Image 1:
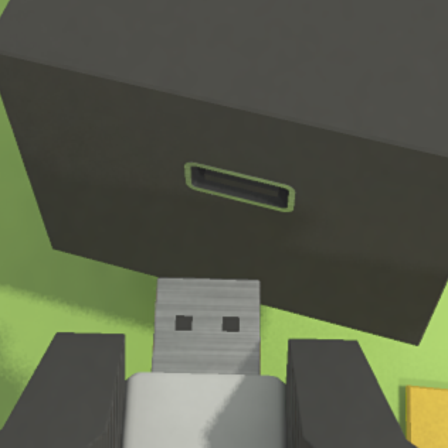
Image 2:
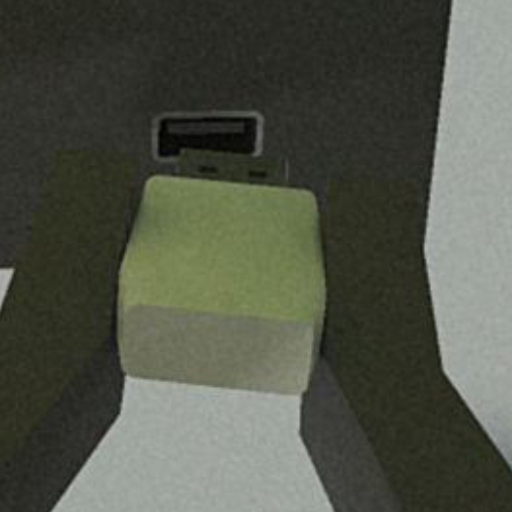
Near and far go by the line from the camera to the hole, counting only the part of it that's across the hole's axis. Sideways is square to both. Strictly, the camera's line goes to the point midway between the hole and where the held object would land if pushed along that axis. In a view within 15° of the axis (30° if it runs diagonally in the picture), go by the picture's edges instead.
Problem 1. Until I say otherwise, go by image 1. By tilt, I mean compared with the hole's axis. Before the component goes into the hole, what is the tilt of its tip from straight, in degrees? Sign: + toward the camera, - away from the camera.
-3.0°

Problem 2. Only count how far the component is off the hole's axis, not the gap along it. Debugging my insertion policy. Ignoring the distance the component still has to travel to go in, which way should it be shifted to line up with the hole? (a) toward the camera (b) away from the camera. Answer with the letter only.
a

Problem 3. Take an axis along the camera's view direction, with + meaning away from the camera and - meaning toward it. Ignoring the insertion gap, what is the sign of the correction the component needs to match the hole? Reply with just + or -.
-

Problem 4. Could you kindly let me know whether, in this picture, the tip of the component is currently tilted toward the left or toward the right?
The tip is tilted toward the left.

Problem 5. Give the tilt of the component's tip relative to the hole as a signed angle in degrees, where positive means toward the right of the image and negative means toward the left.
-14.9°
